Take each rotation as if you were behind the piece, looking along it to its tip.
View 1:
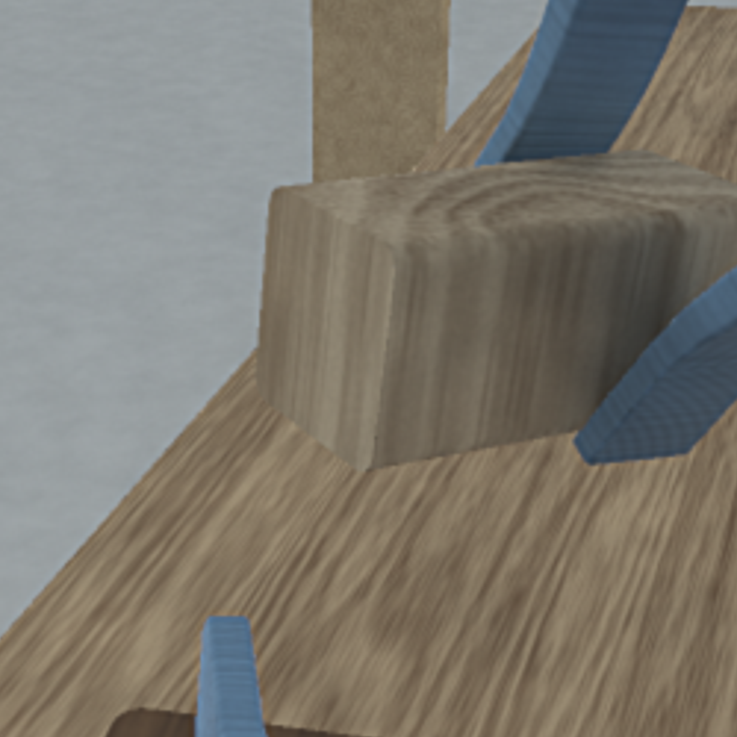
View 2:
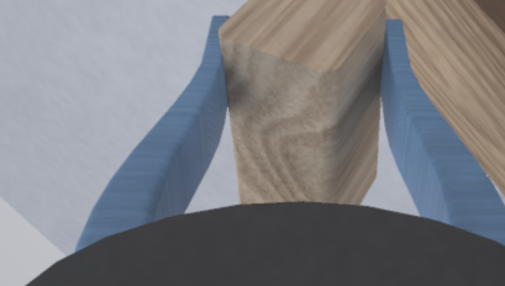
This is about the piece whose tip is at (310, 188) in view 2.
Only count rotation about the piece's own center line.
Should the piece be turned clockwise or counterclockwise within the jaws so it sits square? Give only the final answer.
counterclockwise

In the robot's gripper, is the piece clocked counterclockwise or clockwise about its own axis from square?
clockwise
